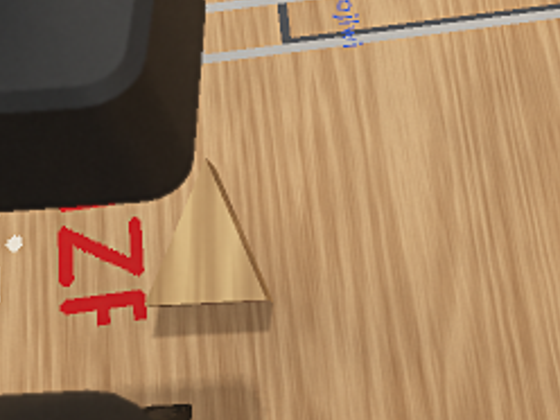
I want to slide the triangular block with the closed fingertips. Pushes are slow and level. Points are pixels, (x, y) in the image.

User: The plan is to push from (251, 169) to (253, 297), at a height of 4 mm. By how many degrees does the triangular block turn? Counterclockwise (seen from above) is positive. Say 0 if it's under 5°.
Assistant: -14
